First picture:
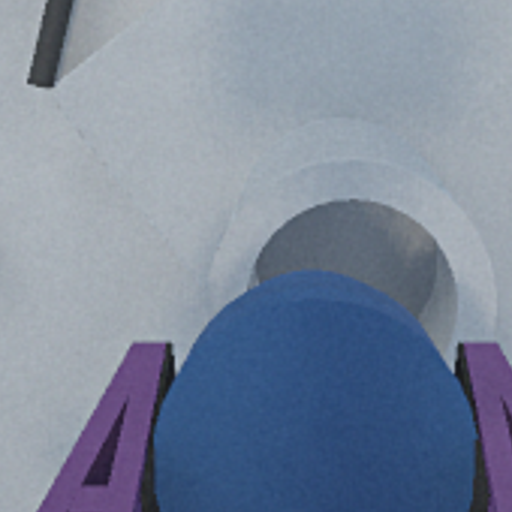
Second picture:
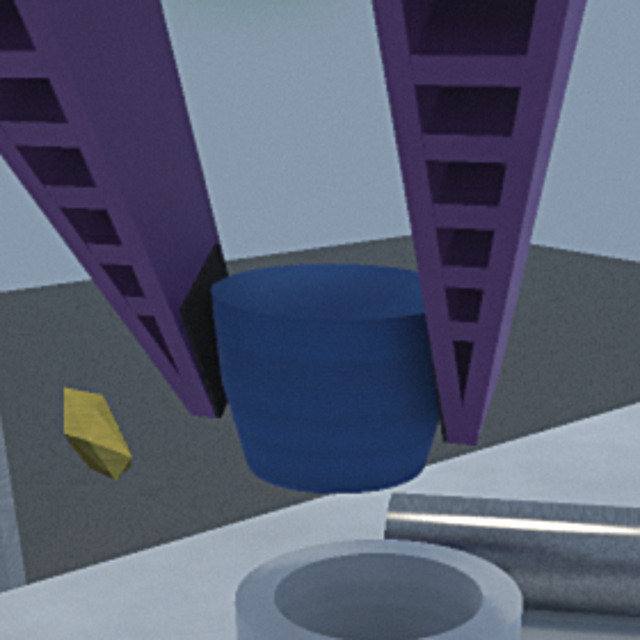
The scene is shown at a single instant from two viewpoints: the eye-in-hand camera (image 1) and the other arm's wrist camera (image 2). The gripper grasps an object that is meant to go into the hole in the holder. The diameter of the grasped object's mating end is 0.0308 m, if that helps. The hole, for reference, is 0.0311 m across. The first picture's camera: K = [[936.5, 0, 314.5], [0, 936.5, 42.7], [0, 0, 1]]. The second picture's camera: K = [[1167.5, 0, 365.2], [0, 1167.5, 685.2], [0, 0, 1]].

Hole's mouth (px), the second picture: (378, 594)
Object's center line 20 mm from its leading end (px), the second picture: (337, 315)
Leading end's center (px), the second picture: (336, 461)
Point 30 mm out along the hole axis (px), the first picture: (362, 385)
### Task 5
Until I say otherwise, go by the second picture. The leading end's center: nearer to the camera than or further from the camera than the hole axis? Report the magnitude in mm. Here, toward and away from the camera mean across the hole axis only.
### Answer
Further, 0.3 mm
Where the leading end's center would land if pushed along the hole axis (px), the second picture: (337, 593)
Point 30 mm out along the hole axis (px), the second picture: (380, 394)
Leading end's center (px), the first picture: (311, 368)
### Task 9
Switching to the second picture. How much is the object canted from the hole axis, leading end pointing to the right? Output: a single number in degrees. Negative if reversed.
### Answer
-1
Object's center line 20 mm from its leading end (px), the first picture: (314, 444)
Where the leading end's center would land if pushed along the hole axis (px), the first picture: (312, 315)
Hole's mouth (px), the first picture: (351, 304)
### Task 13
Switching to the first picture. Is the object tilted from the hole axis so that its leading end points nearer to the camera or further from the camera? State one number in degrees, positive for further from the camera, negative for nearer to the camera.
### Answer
-1
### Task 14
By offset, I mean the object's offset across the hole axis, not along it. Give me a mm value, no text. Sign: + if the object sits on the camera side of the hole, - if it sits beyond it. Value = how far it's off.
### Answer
-1.3
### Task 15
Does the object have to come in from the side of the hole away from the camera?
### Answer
Yes
